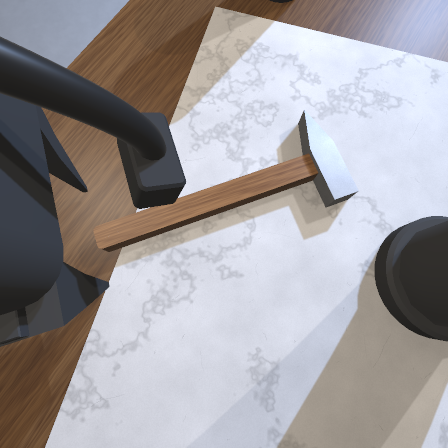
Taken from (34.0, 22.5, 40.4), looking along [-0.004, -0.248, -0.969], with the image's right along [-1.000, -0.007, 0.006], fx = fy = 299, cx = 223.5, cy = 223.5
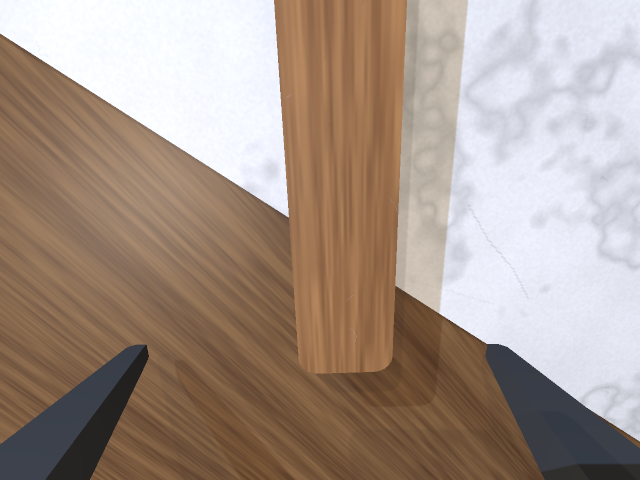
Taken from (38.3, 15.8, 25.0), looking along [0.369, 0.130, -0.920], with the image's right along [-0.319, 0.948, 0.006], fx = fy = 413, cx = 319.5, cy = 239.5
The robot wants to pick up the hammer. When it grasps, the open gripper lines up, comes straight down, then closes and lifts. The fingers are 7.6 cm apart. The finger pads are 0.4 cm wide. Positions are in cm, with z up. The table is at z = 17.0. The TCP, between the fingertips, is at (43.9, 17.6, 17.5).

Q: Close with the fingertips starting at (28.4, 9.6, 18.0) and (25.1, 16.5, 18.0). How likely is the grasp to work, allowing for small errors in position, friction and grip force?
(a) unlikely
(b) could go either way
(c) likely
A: c
